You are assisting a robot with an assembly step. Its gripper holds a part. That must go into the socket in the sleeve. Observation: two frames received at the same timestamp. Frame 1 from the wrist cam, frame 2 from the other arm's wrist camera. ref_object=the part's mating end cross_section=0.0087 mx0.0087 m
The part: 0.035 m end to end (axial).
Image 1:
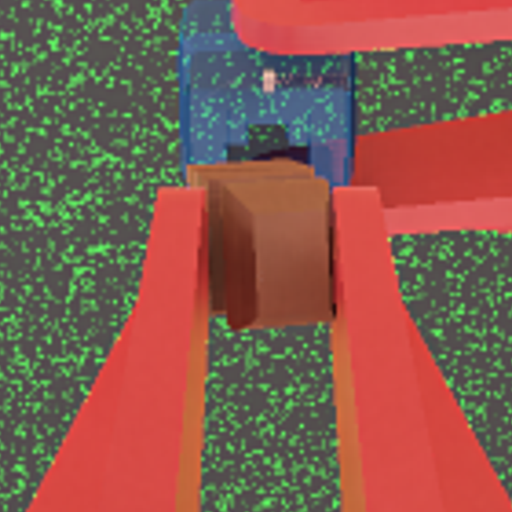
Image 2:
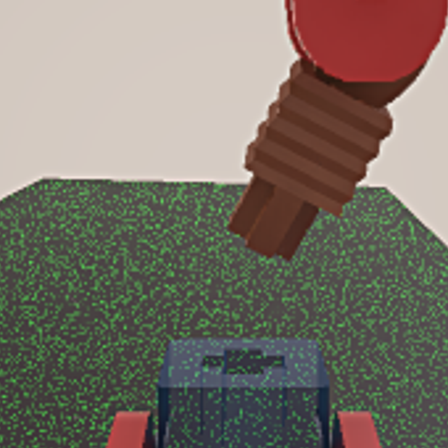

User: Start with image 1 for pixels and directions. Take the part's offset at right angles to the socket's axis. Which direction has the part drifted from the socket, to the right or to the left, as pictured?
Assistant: It has drifted to the left.
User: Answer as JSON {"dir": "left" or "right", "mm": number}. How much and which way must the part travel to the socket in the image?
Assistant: {"dir": "right", "mm": 4.2}
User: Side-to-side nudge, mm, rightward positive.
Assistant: 4.2 mm
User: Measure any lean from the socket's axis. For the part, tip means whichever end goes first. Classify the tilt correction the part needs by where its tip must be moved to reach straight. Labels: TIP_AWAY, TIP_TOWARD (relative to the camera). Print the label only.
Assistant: TIP_TOWARD
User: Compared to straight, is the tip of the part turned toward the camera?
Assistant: No
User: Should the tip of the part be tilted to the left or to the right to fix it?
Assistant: The tip should be tilted to the right.
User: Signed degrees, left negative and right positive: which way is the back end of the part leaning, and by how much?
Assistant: +9°
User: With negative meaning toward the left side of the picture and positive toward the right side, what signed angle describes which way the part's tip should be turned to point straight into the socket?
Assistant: +9°
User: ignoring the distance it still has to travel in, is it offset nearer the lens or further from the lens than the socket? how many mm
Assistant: nearer the lens, 1.7 mm
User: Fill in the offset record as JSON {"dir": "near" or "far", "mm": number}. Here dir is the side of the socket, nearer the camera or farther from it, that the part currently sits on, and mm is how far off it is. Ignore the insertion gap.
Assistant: {"dir": "near", "mm": 1.7}
